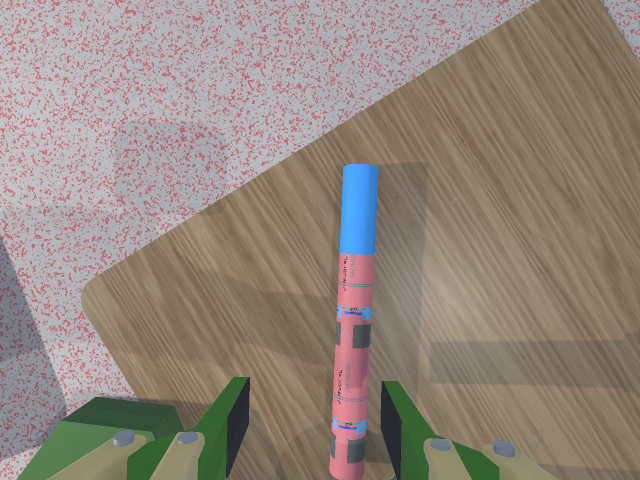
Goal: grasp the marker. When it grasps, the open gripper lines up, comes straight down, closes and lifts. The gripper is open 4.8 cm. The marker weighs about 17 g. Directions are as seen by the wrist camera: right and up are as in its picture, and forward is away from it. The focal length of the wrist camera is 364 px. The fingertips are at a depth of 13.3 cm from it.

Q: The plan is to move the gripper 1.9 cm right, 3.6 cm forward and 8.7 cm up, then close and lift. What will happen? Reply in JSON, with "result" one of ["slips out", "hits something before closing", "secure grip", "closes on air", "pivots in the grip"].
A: {"result": "secure grip"}

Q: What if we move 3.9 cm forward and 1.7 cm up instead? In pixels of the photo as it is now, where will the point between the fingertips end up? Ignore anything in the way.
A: [316, 329]

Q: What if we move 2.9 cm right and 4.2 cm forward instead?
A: [377, 363]

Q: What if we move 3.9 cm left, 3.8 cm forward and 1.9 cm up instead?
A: [232, 325]

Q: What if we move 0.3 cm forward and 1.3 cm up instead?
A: [315, 363]

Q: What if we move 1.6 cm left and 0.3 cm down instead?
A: [271, 410]
